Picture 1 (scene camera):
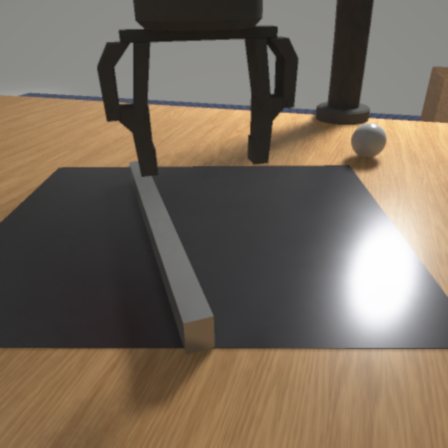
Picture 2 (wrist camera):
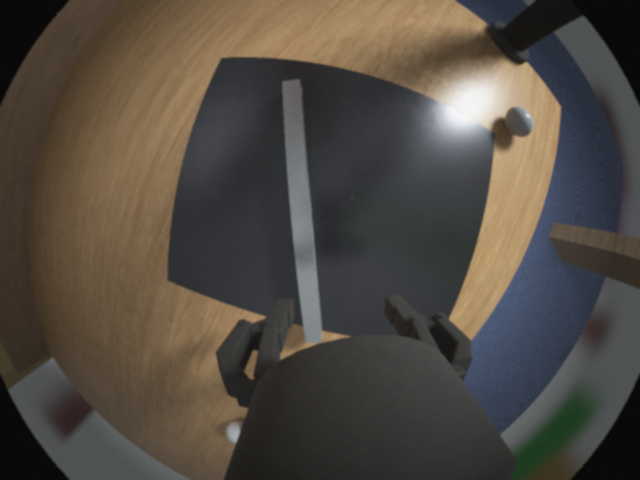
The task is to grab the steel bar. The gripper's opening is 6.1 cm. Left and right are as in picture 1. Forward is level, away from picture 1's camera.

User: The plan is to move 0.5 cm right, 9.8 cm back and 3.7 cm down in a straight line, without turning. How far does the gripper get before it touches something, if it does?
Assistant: All the way
